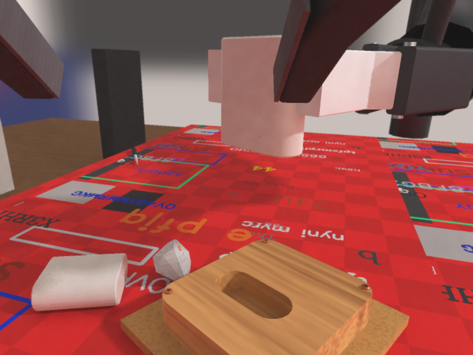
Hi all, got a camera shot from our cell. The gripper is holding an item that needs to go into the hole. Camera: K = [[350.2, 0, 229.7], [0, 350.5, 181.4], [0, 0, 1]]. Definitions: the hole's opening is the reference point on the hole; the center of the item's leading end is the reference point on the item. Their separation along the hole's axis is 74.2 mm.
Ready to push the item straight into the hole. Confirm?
Yes. It's lined up and straight, so guide it straight in.
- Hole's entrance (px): (252, 292)
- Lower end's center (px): (259, 147)
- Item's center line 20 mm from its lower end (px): (261, 100)
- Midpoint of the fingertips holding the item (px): (257, 79)
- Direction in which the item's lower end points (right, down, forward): [-0.01, 0.94, 0.34]
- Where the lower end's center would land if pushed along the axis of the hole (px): (253, 291)
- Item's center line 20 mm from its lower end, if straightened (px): (261, 100)
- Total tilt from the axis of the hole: 1 deg
